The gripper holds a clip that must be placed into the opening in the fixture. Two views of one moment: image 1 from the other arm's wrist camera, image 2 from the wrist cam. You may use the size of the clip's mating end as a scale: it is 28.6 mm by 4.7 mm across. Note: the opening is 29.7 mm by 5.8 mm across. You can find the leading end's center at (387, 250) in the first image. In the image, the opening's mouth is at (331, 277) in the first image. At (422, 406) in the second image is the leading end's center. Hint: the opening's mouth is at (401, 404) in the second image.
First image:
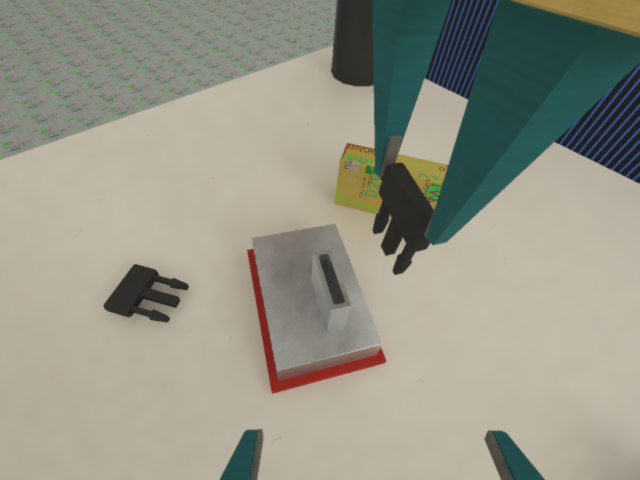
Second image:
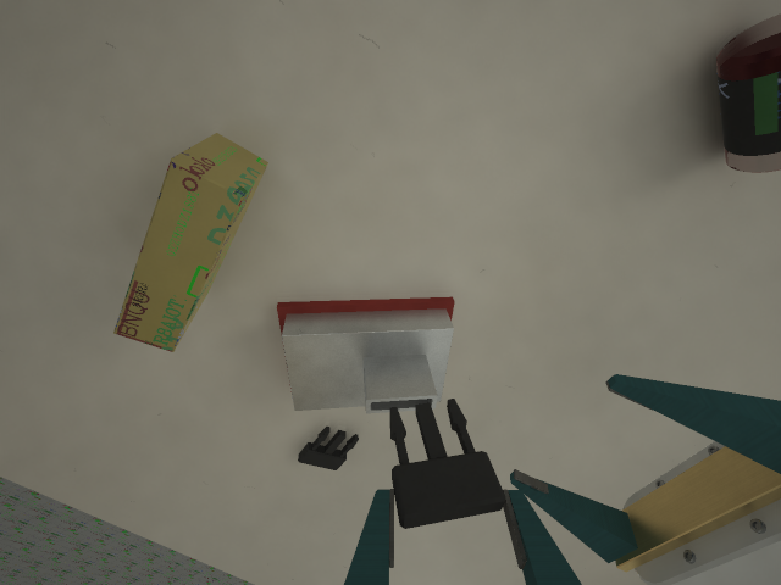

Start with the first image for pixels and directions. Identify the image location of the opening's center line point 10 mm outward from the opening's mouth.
(332, 266)
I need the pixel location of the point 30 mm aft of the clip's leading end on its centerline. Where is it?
(406, 208)
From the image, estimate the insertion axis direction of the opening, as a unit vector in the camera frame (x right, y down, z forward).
[-0.06, 0.61, 0.79]
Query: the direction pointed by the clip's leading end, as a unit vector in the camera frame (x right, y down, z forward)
[-0.07, 0.56, 0.82]
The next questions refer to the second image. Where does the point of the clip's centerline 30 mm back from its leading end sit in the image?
(445, 483)
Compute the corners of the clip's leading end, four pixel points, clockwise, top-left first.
(389, 407), (454, 398), (453, 406), (389, 415)
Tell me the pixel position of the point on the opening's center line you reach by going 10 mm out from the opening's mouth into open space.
(404, 422)
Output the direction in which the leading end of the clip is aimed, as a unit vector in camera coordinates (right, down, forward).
[-0.17, -0.55, 0.82]
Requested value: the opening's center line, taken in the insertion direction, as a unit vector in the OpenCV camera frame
[-0.11, -0.55, 0.83]
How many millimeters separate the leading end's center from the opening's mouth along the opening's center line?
21 mm
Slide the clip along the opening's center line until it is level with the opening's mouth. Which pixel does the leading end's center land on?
(413, 367)
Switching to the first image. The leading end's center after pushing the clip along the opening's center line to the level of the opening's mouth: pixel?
(378, 274)
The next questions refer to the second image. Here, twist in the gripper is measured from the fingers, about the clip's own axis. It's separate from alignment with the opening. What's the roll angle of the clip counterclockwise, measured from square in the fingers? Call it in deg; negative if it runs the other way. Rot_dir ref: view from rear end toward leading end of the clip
0
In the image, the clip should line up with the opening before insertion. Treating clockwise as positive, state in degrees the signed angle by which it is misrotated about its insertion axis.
-3°
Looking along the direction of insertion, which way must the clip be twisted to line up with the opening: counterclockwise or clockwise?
clockwise
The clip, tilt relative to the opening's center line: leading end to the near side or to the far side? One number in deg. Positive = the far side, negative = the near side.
-1
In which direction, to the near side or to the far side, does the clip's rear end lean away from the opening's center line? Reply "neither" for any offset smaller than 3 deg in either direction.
neither
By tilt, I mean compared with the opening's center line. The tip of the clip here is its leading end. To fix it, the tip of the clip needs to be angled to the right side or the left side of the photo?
It needs to be angled to the right side.
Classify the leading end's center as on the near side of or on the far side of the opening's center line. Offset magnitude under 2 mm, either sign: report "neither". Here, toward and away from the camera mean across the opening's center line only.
near side
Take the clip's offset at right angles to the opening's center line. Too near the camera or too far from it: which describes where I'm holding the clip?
Too near the camera.
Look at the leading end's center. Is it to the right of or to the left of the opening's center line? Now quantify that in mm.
right, 8 mm
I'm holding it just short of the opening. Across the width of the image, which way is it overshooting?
To the right.
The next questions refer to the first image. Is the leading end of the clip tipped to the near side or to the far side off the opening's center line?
far side
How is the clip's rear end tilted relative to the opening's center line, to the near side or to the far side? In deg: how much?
near side, 3 deg
